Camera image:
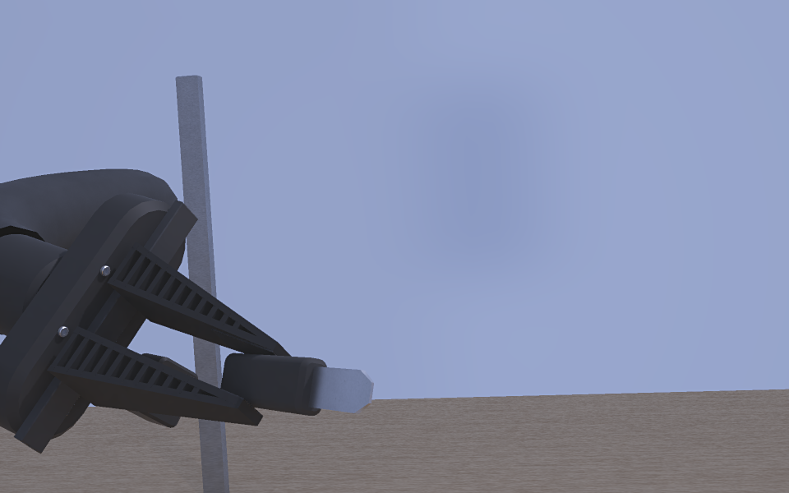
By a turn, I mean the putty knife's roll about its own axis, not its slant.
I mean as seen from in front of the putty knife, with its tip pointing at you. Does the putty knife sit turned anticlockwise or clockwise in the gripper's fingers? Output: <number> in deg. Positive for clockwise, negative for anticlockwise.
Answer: -24
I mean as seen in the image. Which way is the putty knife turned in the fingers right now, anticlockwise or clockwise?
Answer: Anticlockwise
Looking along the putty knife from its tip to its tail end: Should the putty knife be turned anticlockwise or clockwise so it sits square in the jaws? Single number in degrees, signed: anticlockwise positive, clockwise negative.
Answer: -24
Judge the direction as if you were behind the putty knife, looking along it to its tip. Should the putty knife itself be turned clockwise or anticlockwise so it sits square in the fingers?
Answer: Anticlockwise
